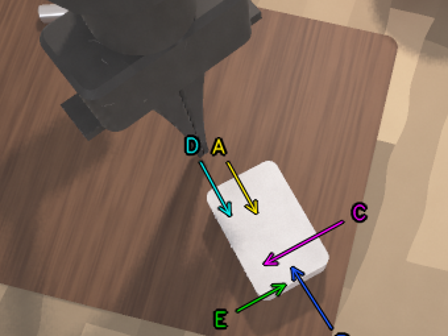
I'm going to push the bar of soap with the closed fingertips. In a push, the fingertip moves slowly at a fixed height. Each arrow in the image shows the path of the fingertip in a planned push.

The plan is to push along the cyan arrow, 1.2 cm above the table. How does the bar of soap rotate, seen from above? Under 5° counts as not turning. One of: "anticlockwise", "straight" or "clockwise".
anticlockwise
